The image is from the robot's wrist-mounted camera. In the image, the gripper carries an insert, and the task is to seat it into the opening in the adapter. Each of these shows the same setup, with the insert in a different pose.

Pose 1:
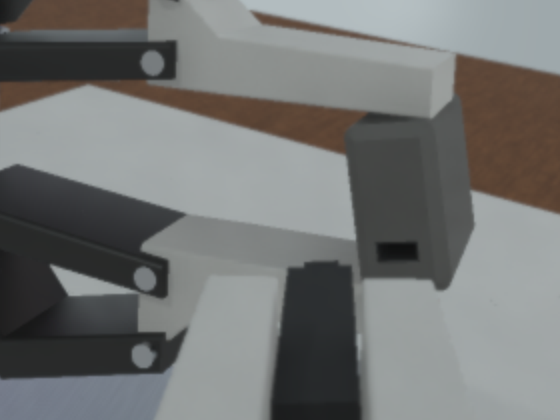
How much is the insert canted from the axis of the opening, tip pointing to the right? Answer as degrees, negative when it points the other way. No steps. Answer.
-16
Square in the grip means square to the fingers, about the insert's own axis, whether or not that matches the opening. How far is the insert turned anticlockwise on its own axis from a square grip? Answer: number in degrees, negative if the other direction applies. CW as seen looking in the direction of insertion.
4
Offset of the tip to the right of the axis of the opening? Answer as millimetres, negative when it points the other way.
-12.0
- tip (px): [321, 266]
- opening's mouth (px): [397, 252]
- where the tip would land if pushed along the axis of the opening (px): [327, 259]
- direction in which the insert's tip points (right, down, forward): [0.02, -0.08, 1.00]

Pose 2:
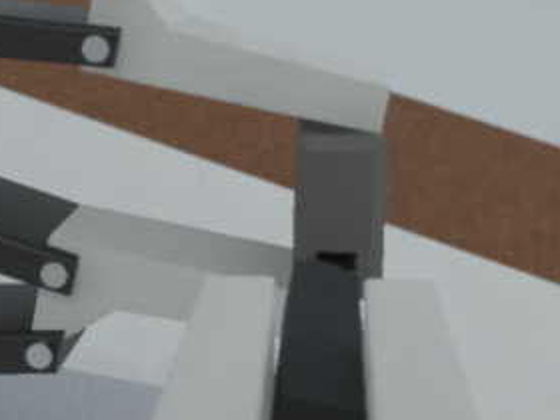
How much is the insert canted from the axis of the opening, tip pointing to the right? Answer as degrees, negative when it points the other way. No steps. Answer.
1
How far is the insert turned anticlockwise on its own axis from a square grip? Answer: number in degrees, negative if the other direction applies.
-12
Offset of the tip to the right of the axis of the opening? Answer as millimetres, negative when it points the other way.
-2.5
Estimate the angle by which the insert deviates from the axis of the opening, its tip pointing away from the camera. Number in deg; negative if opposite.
1
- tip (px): [321, 266]
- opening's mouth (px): [336, 261]
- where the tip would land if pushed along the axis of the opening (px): [321, 260]
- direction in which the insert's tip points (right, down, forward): [0.02, -0.08, 1.00]

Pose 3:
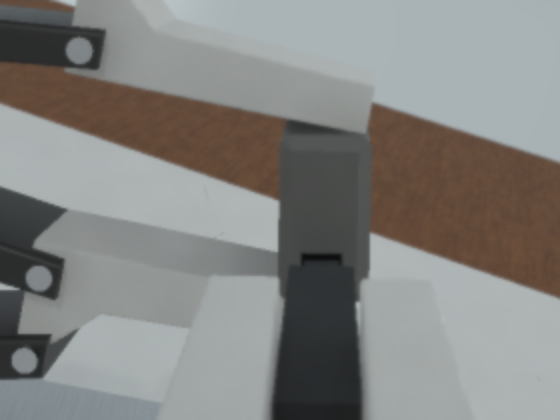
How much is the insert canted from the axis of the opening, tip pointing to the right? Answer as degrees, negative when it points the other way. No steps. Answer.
0
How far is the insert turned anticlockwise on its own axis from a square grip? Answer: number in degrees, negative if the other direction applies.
0
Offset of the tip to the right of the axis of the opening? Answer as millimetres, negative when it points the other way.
0.0
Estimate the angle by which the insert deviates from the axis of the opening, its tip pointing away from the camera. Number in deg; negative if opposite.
0
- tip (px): [321, 266]
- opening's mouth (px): [321, 263]
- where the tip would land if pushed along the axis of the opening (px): [321, 263]
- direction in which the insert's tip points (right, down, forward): [0.02, -0.08, 1.00]

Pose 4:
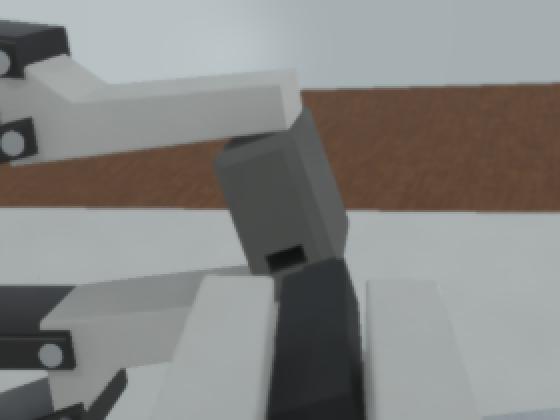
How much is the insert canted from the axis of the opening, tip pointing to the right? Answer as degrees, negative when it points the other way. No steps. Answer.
-4
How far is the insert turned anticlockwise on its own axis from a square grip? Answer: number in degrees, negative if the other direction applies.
18
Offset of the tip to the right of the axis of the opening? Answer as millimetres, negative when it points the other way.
6.2
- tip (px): [321, 266]
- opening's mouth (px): [286, 259]
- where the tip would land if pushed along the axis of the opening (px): [325, 248]
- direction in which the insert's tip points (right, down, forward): [0.02, -0.08, 1.00]

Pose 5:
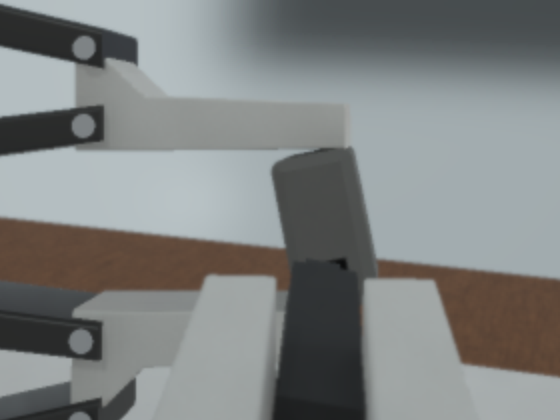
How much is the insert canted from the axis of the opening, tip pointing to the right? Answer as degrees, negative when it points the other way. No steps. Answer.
-2
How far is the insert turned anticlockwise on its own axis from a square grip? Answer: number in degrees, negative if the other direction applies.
-9
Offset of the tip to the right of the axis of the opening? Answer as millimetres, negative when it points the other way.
-0.5
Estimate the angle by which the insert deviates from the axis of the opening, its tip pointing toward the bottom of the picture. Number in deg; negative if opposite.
-11
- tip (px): [321, 266]
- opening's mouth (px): [329, 270]
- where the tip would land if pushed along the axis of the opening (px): [326, 253]
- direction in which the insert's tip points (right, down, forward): [0.02, -0.08, 1.00]
